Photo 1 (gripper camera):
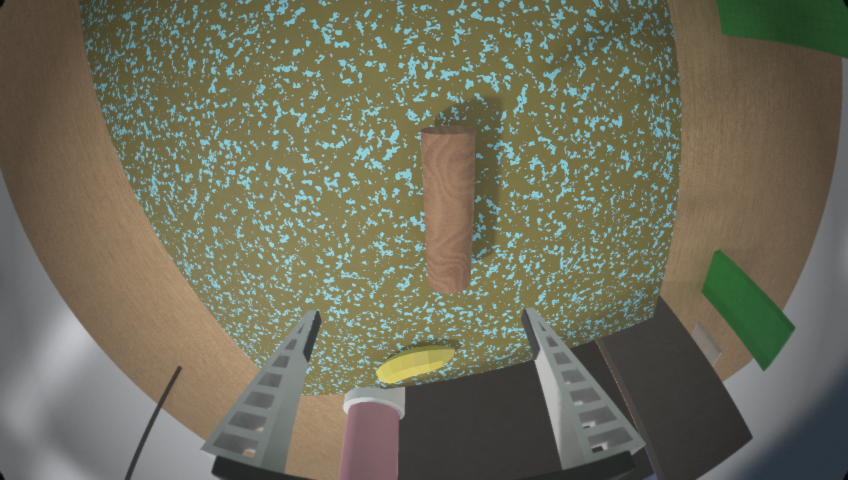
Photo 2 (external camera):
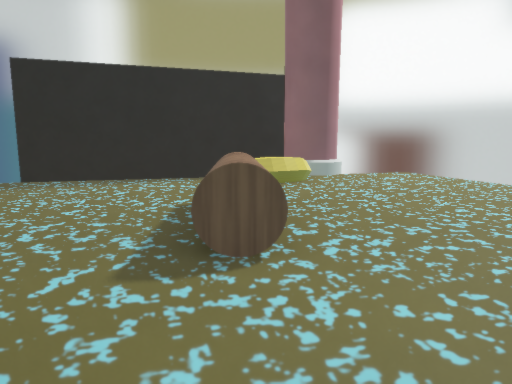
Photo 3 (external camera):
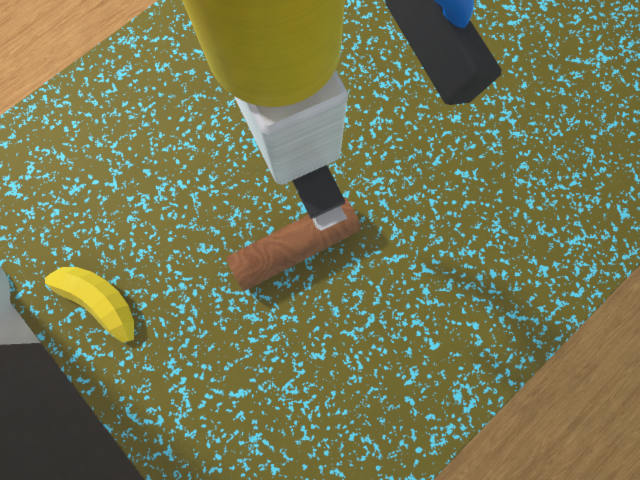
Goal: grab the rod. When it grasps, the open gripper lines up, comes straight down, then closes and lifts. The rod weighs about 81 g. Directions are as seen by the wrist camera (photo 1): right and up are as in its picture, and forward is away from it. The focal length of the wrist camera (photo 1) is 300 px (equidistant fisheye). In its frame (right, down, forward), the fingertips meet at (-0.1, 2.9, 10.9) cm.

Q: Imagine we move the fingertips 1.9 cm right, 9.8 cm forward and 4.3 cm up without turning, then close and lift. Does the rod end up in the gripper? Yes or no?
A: No
